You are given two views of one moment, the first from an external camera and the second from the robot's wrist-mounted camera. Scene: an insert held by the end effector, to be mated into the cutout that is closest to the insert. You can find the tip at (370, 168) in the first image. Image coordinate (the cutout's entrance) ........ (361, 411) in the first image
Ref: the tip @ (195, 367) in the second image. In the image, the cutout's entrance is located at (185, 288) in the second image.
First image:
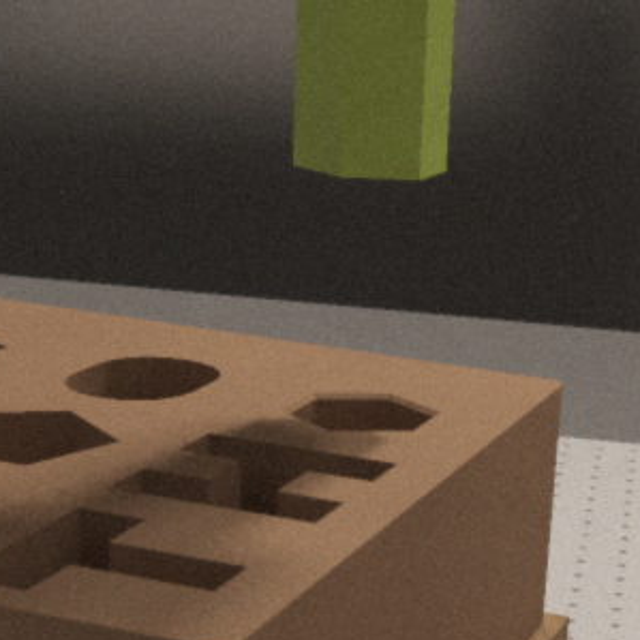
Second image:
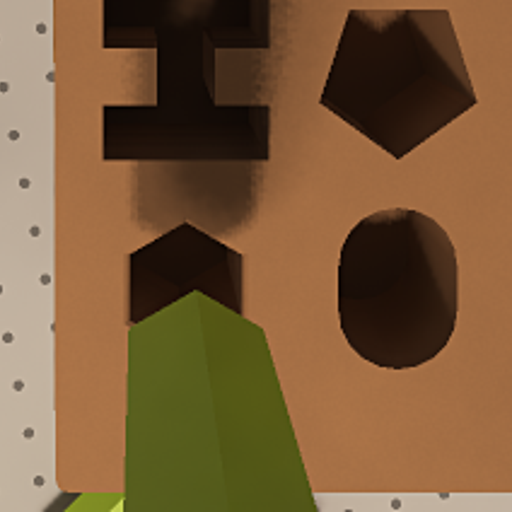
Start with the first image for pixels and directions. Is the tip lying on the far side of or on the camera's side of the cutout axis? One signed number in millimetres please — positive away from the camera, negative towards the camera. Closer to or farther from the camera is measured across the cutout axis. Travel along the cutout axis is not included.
0
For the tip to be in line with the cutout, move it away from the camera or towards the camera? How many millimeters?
0 mm
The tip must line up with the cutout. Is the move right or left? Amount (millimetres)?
0 mm
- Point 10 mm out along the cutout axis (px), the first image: (363, 357)
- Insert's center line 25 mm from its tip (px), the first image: (376, 15)
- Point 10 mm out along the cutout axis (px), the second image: (187, 304)
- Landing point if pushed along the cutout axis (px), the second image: (186, 289)
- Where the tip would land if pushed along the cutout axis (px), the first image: (360, 411)
